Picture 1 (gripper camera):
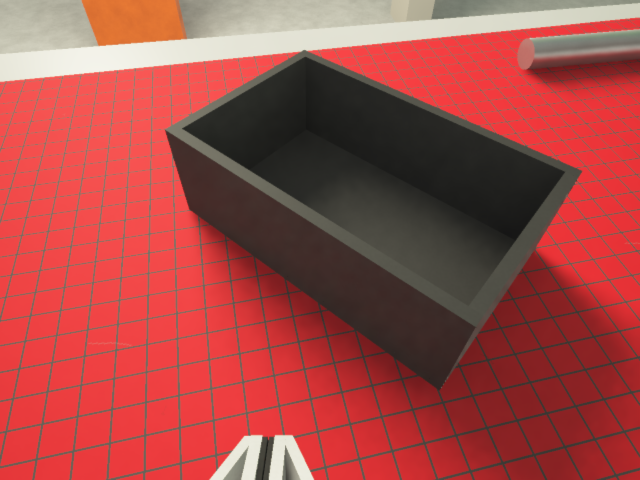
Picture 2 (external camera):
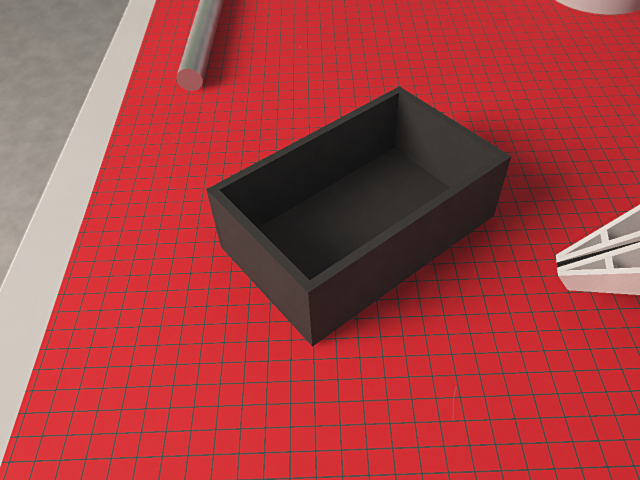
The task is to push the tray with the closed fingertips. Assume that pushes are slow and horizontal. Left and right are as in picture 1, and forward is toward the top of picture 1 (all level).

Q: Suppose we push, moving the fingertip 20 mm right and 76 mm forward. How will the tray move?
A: It slides along with almost no turn.

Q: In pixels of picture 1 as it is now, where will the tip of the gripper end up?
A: (345, 214)

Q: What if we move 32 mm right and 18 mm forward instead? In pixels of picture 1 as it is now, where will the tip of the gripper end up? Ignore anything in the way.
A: (400, 380)

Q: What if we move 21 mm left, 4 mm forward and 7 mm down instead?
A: (189, 444)

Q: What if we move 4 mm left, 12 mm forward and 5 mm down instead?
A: (258, 410)

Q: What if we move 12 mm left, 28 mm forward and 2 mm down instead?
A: (233, 347)

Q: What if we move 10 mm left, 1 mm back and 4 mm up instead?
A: (222, 456)

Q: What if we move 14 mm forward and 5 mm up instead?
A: (271, 386)

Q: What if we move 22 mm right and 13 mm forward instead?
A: (360, 401)
